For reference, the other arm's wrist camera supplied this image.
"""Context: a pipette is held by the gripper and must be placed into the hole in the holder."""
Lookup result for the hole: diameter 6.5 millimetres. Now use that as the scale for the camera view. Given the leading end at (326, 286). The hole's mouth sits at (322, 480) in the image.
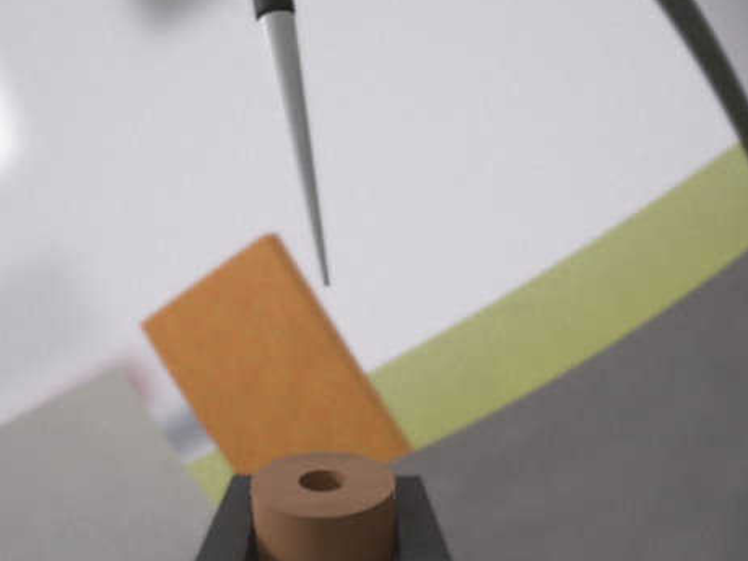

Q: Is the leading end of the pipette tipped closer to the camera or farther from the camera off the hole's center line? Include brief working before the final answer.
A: If it were straight, the pipette would be seen about 85° from end-on
It's seen about 89° from end-on
Its back end leans 89 - 85 = 4° farther from the camera, so its leading end points closer to the camera
Answer: Closer

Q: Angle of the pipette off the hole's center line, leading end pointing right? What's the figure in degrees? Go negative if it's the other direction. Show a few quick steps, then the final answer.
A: Leading end at (326, 286)
30 mm back along its center line: (285, 66)
If it were straight, that would be at (322, 57)
The difference has a component of 37.7 px left
At about 7.54 px/mm, that's 37.7 / 7.54 = 5.0 mm
Its back end leans asin(5.0 / 30) = 10° that way, so its leading end points right
Answer: 10

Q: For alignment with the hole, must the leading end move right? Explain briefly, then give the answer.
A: Leading end at (326, 286), hole at (322, 480)
Gap along the axis ≈ 25.4 mm
Pushed straight in, it lands at (330, 472)
Its miss has a component of 8.2 px right
Scale that way ≈ 7.47 px/mm
Offset = 8.2 / 7.47 = 1.1 mm
Answer: No

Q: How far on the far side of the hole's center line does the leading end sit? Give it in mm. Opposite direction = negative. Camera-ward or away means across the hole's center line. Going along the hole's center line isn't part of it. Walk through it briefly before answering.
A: Leading end at (326, 286), hole at (322, 480)
Gap along the axis ≈ 25.4 mm
Pushed straight in, it lands at (330, 472)
Its miss has a component of 8.0 px farther from the camera
Scale that way ≈ 3.3 px/mm
Offset = 8.0 / 3.3 = 2.4 mm
Answer: 2.4

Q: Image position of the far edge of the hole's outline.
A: (322, 469)

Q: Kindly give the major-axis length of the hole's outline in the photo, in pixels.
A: 49 px

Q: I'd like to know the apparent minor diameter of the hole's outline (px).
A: 22 px

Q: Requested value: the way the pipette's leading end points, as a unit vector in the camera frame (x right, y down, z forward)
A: [0.19, 0.98, -0.01]

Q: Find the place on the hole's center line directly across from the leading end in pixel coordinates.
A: (317, 288)
